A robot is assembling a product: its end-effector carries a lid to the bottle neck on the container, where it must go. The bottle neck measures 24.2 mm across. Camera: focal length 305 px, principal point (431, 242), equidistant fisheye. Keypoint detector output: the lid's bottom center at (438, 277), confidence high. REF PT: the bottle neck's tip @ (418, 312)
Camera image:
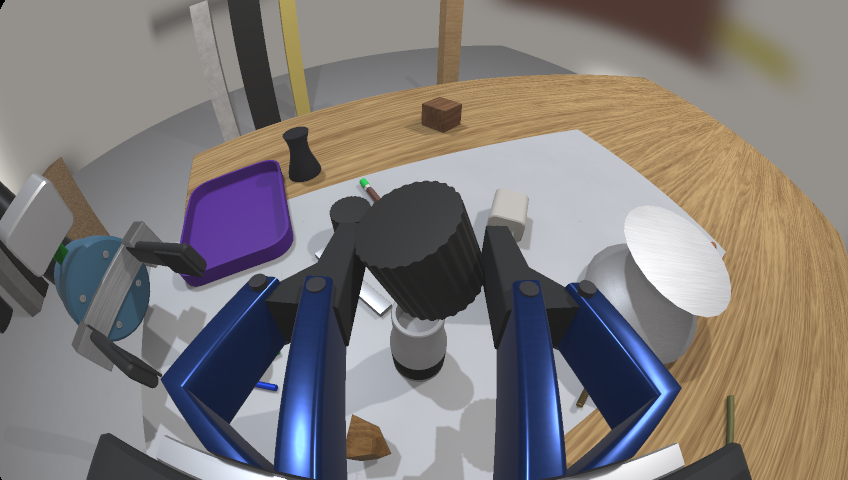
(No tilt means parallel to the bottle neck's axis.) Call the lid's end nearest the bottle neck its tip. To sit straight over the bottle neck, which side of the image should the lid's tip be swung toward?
Left
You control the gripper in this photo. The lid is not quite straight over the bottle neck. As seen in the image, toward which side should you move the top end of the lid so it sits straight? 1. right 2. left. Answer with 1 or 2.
1
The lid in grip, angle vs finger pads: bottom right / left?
right
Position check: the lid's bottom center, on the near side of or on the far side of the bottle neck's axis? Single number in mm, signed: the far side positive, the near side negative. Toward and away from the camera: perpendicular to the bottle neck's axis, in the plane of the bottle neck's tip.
-8
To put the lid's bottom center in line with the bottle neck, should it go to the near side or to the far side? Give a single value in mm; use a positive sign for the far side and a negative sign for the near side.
+8
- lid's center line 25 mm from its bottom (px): (409, 225)
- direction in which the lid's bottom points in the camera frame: [0.33, 0.63, 0.70]
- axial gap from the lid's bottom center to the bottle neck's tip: 37 mm
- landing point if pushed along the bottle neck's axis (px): (434, 328)
